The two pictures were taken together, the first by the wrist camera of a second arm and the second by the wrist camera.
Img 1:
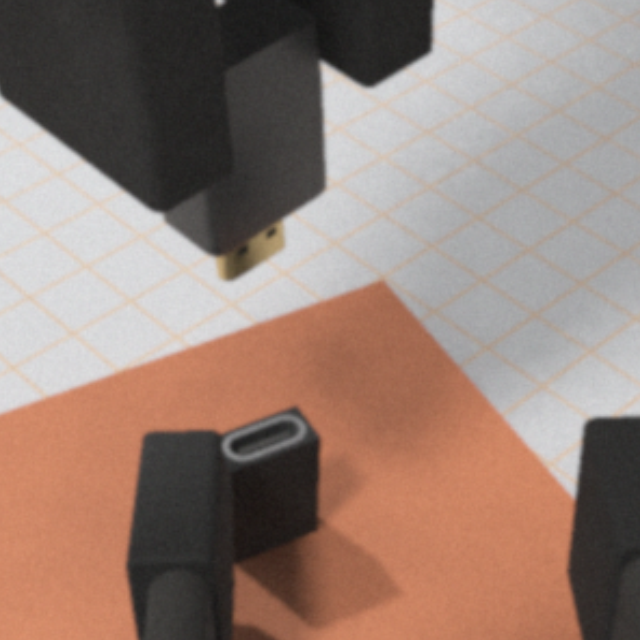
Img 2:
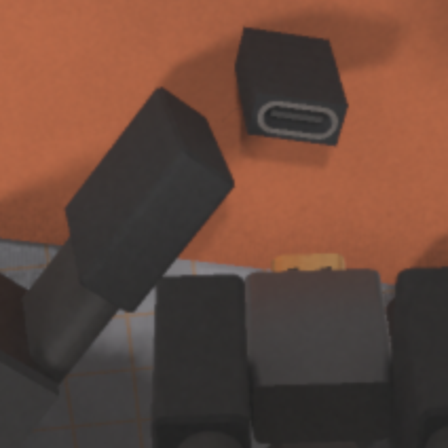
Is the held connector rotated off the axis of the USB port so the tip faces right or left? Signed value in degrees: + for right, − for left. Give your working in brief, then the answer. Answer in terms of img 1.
Tip at (251, 260)
20 mm back along its center line: (234, 94)
If it were straight, that would be at (248, 87)
The difference has a component of 13.8 px left
At about 11.16 px/mm, that's 13.8 / 11.16 = 1.2 mm
Its back end leans asin(1.2 / 20) = 3° that way, so its tip points right
So: 3
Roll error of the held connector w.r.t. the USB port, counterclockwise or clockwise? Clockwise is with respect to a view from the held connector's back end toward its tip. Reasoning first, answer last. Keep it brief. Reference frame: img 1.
Across its tip, its midline runs from (220, 280) to (282, 241)
Matched to the USB port, that would run from (215, 275) to (287, 246)
So it's rolled about 14° counterclockwise
So: counterclockwise
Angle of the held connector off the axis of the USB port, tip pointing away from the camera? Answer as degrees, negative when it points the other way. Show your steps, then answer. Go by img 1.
If it were straight, the held connector would be seen about 50° from end-on
It's seen about 48° from end-on
Its back end leans 50 - 48 = 2° toward the camera, so its tip points away from the camera
So: 2
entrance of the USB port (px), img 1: (264, 437)
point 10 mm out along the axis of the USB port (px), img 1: (263, 377)
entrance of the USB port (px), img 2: (297, 120)
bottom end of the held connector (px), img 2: (308, 262)
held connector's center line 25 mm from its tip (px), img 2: (321, 405)
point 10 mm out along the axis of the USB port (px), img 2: (308, 162)
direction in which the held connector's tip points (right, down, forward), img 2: [-0.02, -0.65, 0.76]
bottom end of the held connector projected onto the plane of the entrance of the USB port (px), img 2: (278, 129)
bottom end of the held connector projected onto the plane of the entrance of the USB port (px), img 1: (255, 453)
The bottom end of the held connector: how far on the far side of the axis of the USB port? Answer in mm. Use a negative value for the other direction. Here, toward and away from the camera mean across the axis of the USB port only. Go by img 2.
0.6
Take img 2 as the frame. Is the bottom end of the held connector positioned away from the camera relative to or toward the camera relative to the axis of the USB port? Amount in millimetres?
away, 0.6 mm
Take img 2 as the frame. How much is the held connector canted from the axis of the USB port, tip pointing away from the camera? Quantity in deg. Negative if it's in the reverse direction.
1
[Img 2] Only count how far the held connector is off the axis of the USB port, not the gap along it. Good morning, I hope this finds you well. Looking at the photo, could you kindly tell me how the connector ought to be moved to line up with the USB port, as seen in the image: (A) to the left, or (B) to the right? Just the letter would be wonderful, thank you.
B
